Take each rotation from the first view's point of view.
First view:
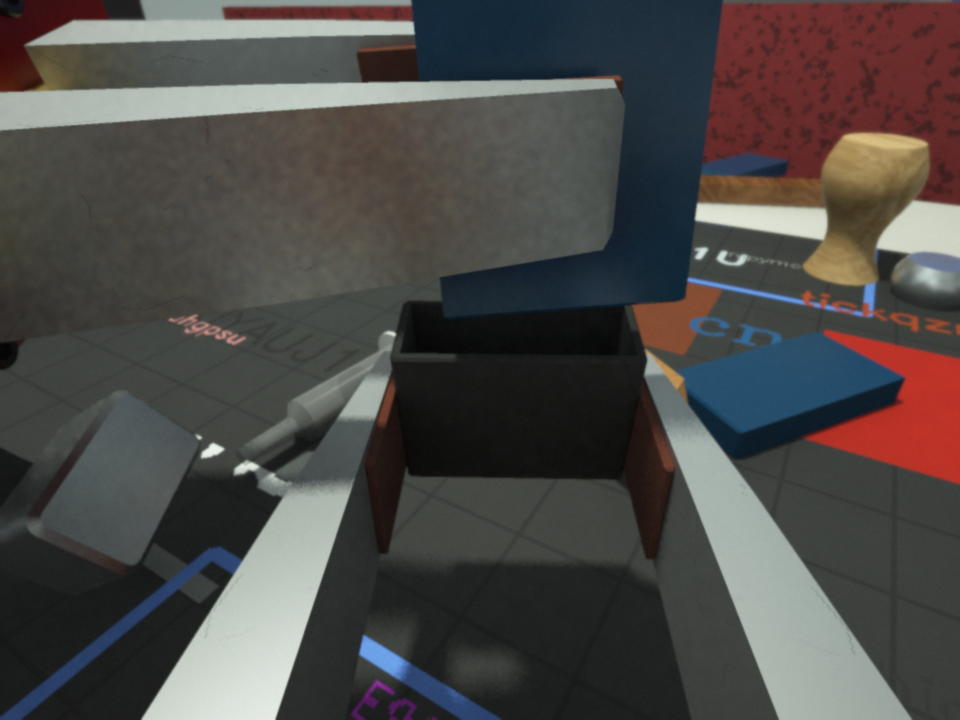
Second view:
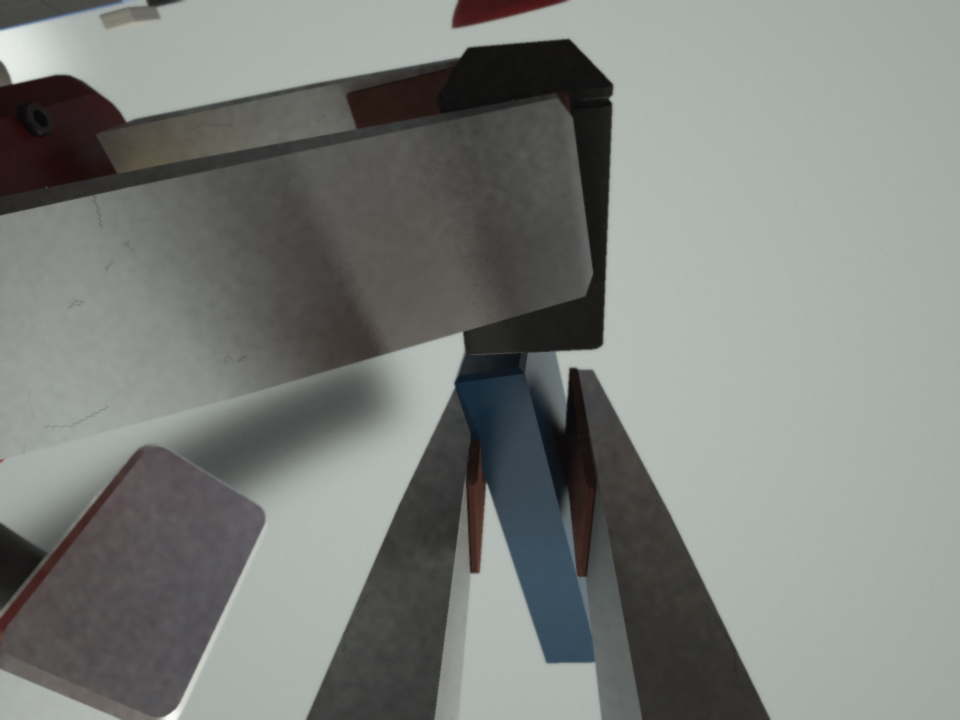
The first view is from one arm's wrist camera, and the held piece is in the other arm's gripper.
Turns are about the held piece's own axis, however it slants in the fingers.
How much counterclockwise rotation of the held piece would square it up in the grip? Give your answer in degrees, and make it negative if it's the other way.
-5
